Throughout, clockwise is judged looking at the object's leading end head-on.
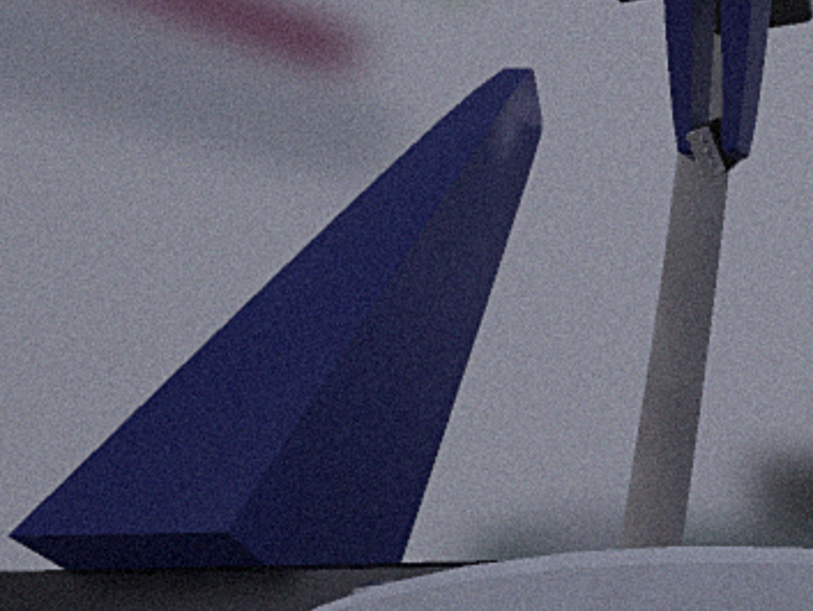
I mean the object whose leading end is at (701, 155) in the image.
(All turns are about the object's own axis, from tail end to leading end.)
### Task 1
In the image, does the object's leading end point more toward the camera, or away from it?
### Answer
Toward

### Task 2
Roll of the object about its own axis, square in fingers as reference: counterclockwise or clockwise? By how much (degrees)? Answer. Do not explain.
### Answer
Counterclockwise, 16°

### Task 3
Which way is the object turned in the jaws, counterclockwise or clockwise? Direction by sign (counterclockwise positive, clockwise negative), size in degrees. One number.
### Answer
16
